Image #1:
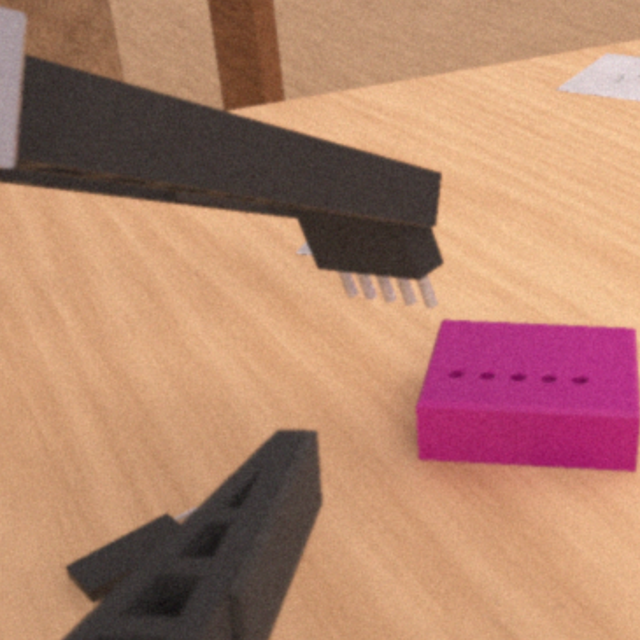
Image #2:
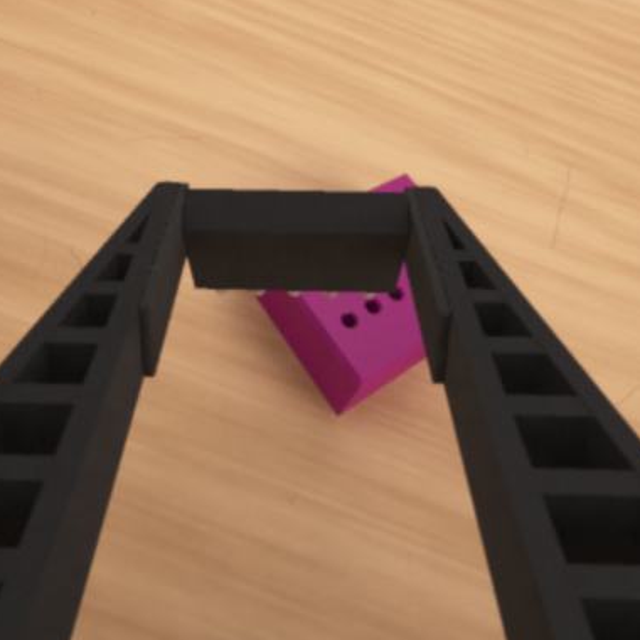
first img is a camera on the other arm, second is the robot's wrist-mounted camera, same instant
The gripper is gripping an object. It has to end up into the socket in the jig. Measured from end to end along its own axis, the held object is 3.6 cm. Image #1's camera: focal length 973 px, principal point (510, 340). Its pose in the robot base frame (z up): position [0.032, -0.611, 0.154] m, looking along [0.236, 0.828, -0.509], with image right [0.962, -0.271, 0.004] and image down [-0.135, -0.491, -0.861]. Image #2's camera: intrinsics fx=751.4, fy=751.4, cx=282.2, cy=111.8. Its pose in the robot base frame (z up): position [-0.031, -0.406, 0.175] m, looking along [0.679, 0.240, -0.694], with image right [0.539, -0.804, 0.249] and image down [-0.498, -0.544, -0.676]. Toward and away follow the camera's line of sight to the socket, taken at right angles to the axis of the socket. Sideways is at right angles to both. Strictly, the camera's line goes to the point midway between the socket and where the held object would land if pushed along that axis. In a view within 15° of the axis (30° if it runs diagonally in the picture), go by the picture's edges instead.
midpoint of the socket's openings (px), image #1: (517, 376)
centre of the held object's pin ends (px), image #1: (390, 300)
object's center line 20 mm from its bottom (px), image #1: (364, 230)
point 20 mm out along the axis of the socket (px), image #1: (518, 308)
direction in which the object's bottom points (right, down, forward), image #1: [0.28, 0.85, 0.44]
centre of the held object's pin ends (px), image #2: (294, 289)
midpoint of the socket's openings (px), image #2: (395, 292)
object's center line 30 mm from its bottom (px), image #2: (295, 225)
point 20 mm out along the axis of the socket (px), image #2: (425, 249)
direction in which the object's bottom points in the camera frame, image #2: [0.01, 0.59, 0.81]
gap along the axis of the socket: 17 mm
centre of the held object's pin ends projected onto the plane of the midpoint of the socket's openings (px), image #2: (275, 326)
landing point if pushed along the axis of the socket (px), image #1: (394, 355)
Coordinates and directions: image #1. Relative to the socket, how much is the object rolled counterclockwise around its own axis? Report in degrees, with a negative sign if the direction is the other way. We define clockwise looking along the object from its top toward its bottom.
-36
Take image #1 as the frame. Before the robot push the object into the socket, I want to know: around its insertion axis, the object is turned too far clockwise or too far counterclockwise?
Too far clockwise
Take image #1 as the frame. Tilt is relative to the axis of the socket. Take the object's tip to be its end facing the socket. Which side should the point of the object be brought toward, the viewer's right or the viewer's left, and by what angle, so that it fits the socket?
The viewer's left, 16°
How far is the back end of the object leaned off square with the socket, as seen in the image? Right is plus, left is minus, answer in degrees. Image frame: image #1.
-16°
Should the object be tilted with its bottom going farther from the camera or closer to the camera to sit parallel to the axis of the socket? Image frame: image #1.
farther
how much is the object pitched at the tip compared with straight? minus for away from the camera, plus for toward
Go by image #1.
+5°
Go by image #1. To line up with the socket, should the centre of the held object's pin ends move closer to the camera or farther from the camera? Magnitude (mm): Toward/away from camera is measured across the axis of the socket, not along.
closer, 12 mm
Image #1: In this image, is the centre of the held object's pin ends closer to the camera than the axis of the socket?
no
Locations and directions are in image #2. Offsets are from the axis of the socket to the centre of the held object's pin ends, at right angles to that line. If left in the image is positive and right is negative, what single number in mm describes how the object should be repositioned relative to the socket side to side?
-20 mm
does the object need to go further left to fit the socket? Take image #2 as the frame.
no
